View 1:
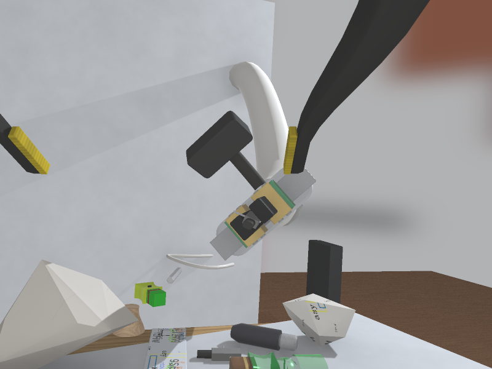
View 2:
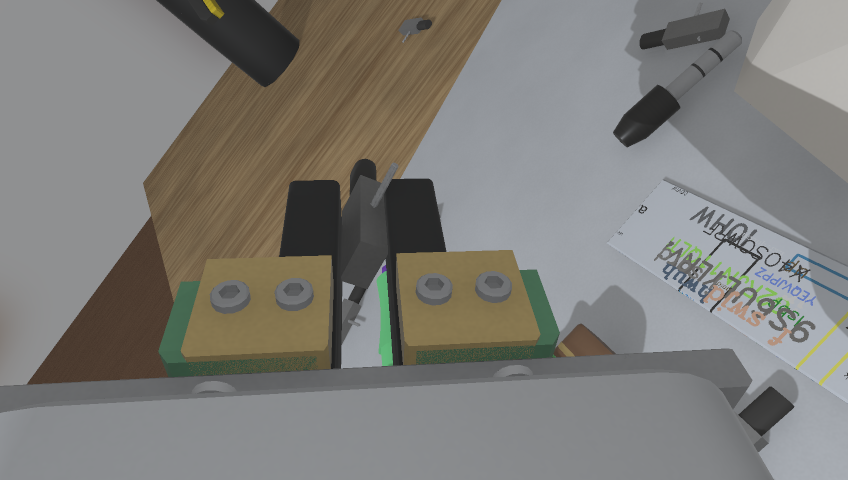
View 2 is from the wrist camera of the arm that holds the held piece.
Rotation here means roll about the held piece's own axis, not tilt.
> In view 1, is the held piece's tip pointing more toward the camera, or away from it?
Toward

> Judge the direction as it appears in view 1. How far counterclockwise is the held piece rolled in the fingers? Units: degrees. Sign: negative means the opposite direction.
25

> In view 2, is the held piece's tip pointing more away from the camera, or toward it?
Away
